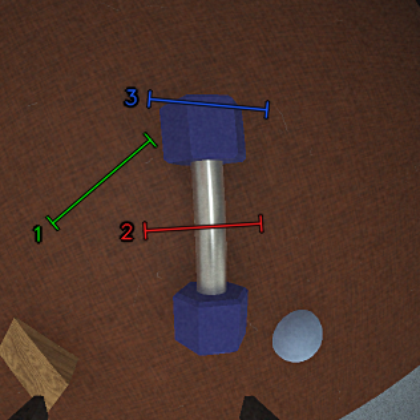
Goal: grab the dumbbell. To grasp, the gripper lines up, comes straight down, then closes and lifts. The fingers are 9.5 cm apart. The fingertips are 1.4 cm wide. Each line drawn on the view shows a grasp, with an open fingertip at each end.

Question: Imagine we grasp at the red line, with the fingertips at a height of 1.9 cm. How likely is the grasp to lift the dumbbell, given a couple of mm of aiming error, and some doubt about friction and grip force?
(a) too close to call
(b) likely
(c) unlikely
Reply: b
